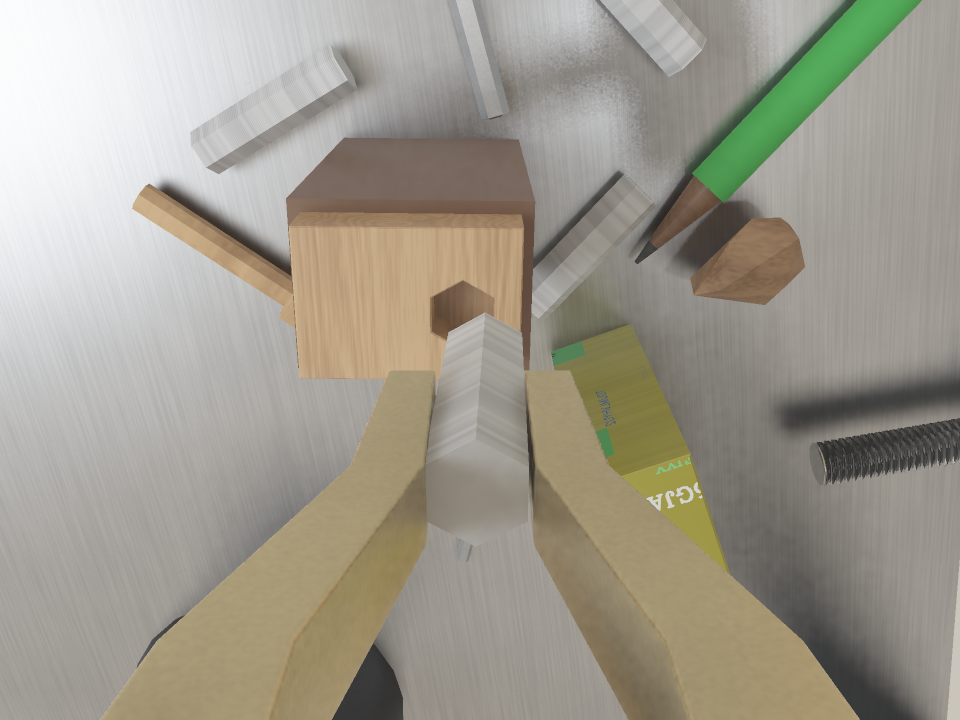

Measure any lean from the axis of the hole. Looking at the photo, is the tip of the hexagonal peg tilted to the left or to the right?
To the right.
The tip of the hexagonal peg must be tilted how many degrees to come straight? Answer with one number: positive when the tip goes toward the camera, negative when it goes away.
+2°
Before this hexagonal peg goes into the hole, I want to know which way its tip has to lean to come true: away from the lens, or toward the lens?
Toward the lens
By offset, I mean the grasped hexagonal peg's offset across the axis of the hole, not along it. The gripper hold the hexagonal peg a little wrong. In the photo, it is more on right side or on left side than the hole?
Right side
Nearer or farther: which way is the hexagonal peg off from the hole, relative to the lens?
Nearer
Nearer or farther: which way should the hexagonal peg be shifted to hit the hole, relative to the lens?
Farther
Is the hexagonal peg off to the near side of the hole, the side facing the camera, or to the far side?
near
